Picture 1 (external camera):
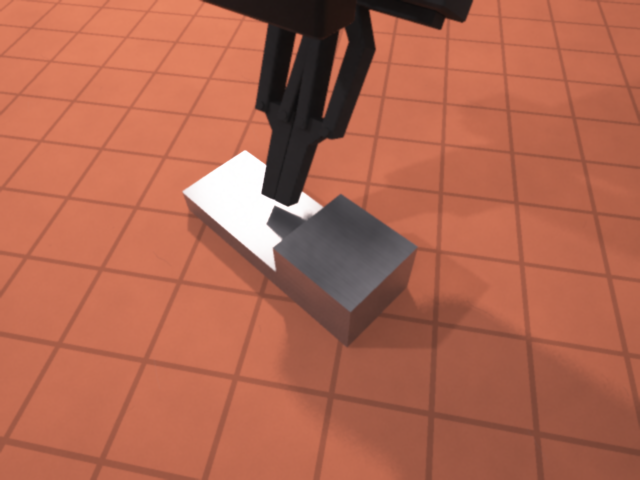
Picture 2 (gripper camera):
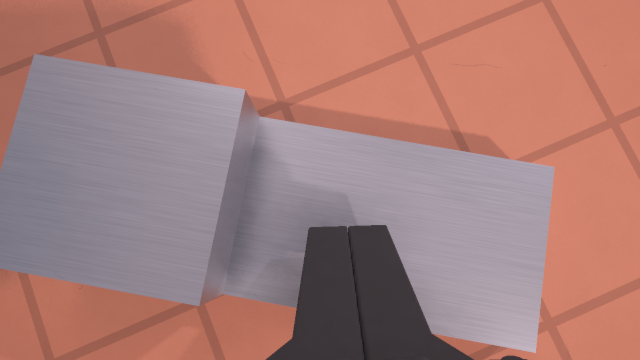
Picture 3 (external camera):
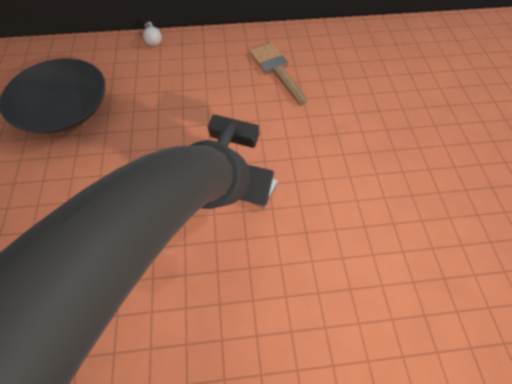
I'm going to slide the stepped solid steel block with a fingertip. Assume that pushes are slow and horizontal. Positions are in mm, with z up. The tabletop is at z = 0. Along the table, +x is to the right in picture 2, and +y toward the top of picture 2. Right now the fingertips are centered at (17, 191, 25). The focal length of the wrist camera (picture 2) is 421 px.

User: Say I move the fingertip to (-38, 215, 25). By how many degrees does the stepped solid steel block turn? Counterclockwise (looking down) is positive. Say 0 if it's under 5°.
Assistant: 0
